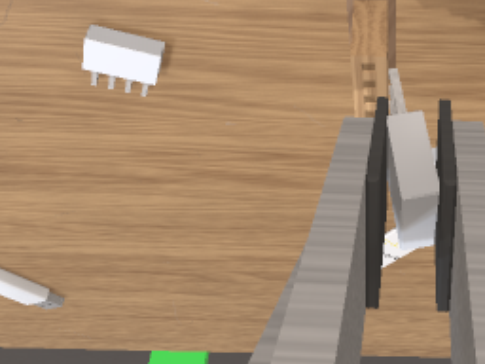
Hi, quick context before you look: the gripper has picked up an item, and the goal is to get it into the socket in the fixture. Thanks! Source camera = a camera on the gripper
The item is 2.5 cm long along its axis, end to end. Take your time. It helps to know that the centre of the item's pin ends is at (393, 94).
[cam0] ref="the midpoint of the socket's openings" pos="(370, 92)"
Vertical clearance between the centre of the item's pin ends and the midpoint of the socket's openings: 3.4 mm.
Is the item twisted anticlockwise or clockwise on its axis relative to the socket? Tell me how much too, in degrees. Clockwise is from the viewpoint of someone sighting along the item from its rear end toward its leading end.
0.0 deg
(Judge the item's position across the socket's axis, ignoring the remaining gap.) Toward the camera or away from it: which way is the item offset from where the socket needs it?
Toward
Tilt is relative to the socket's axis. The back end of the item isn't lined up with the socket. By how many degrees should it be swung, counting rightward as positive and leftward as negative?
-10.2°
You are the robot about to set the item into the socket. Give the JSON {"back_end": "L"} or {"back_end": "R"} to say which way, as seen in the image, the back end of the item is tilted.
{"back_end": "R"}
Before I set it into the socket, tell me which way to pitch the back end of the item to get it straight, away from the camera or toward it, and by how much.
Toward the camera by 2.7°
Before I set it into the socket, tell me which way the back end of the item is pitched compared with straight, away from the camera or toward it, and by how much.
Away from the camera by 2.7°
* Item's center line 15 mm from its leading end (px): (407, 167)
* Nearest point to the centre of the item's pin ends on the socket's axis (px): (369, 107)
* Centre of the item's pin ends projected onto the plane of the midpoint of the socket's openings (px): (393, 80)
